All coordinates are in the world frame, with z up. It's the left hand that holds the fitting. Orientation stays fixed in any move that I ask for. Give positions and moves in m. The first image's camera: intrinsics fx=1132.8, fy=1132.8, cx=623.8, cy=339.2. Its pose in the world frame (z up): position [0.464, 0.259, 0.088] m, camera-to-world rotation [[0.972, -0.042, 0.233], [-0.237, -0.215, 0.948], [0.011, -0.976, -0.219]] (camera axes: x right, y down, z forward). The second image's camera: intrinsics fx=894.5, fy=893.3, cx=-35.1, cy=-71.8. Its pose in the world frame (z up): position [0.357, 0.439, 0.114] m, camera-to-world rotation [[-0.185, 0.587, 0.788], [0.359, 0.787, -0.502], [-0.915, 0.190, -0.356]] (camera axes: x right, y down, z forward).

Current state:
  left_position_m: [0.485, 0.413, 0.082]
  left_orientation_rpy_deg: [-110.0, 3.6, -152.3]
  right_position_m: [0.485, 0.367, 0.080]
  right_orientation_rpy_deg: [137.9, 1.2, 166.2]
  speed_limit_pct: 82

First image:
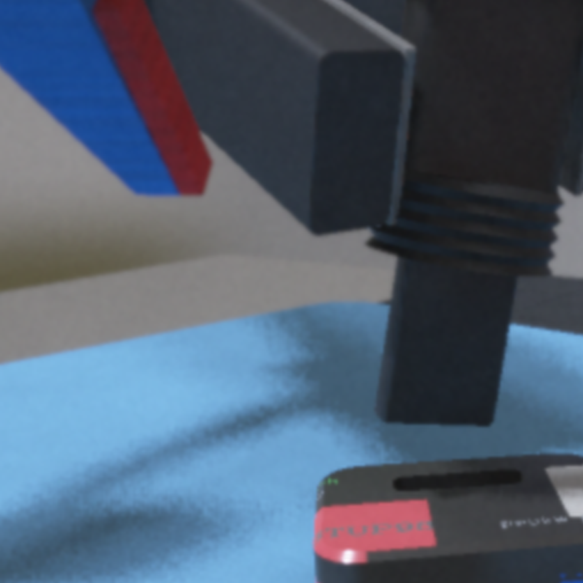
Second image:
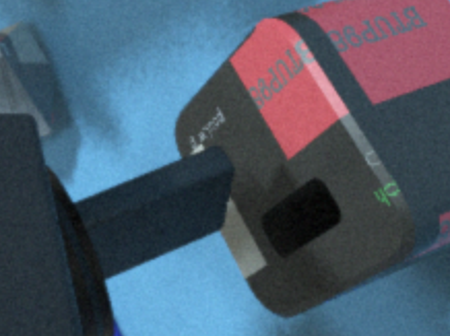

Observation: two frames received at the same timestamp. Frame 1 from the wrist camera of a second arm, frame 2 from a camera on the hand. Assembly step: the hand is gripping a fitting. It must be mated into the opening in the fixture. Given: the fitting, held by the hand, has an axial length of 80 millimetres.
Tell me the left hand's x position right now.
0.485
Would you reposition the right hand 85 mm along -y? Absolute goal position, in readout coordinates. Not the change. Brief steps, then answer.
Now at [0.485, 0.367, 0.080]
Move by [0.000, -0.085, 0.000]
x: 0.485 + 0.000 = 0.485
y: 0.367 - 0.085 = 0.282
z: 0.080 + 0.000 = 0.080
Final answer: [0.485, 0.282, 0.080]
